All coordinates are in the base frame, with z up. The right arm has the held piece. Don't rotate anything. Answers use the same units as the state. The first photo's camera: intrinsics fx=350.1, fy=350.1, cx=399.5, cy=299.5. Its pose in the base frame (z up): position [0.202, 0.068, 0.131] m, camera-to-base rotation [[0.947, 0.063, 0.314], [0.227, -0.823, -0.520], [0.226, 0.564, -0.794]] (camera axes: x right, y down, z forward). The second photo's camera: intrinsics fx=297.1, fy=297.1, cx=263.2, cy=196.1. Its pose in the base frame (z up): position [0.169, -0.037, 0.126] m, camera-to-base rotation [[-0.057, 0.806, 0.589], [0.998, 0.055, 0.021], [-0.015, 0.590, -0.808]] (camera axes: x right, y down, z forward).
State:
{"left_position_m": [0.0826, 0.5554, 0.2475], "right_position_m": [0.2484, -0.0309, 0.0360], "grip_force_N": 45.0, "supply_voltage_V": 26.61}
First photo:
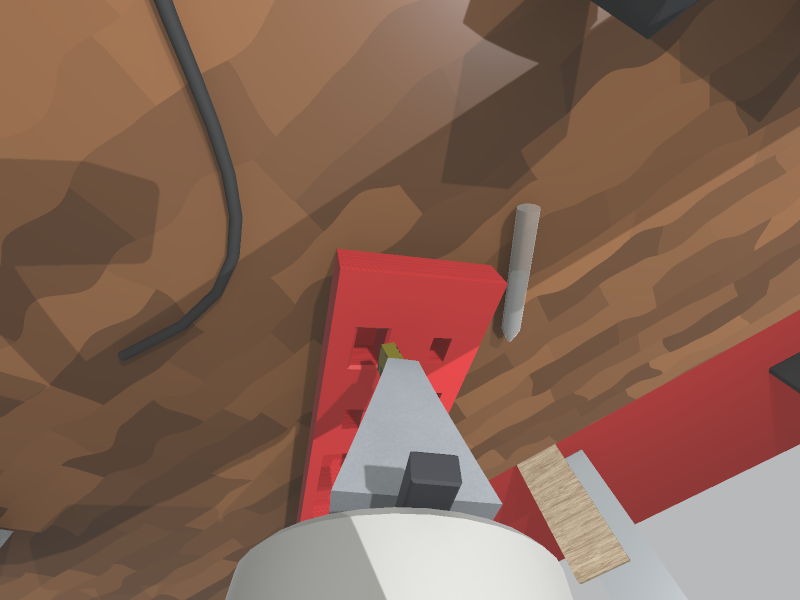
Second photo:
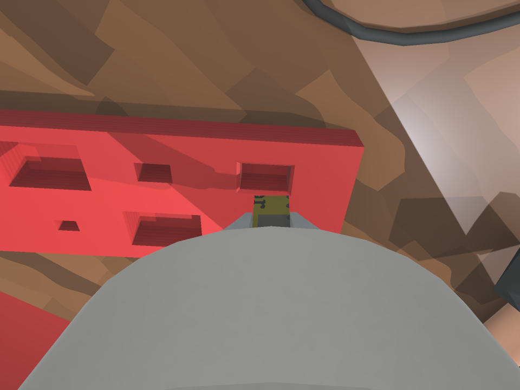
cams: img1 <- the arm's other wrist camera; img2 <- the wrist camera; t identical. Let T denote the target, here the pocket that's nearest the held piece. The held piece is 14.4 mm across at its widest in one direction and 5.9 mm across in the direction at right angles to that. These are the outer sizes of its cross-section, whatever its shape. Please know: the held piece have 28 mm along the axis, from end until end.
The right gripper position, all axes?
[0.2484, -0.0309, 0.0360]
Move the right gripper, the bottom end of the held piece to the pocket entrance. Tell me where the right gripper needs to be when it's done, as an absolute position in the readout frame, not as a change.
[0.2433, -0.0342, 0.0292]
